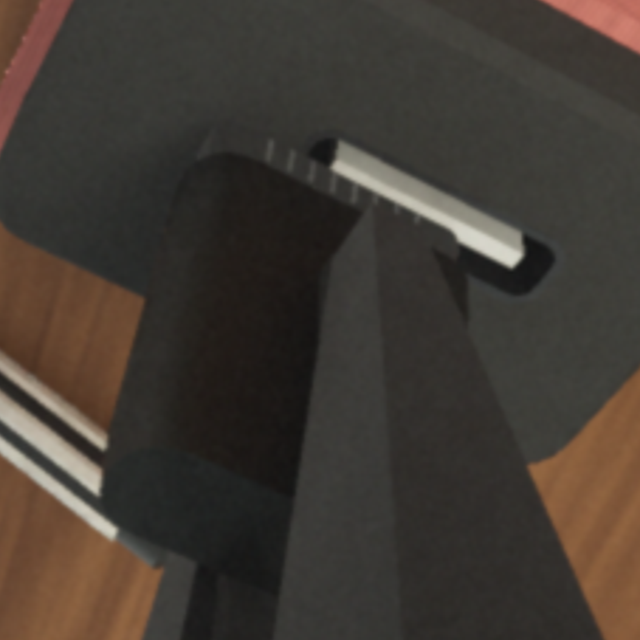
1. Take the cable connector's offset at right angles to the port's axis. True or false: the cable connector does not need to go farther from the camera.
False
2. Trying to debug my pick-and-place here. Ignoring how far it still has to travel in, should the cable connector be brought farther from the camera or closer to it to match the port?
Farther
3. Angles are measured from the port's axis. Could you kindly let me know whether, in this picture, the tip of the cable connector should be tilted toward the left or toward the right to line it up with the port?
The tip should be tilted toward the left.
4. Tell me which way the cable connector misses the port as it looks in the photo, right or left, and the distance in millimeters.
Left, 9.9 millimeters
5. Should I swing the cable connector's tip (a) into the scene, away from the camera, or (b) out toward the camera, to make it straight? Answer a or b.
a
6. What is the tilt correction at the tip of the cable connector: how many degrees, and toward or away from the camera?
4° away from the camera
